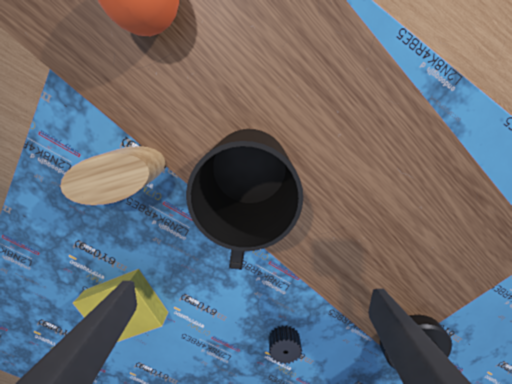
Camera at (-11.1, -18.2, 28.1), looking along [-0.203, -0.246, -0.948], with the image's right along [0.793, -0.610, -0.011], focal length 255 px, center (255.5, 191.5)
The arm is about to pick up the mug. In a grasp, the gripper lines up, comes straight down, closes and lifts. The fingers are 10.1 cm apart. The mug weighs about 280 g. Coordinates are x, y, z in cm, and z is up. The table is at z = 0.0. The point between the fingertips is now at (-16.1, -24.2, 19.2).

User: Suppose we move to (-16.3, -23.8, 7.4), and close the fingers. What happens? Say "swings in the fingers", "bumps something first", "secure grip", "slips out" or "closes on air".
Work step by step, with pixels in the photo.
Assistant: Open fingertips: (192, 196) and (309, 200)
Their height above the table: 7.4 cm
Way in: clear.
The fingers overlap it by 2.8 cm from their tips.
Width at the pads: 8.6 cm
Once gripped, the pads press on it head-on.
Weight: about 280 g
Center of mass: (247, 184), 0.3 cm horizontally from the middle of where it's gripped
The pads can hold that.
Answer: secure grip

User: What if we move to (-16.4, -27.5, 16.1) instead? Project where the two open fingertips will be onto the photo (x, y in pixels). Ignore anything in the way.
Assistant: (196, 295) and (370, 301)

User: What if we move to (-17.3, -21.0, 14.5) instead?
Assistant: (117, 212) and (291, 217)

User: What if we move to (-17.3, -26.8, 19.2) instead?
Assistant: (156, 342) and (373, 349)

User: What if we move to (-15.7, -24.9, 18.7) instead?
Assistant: (157, 290) and (380, 297)

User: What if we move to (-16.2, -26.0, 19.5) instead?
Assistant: (159, 327) and (391, 334)

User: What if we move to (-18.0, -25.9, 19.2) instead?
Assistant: (133, 337) and (352, 344)

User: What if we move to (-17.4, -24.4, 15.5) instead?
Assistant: (151, 263) and (326, 268)
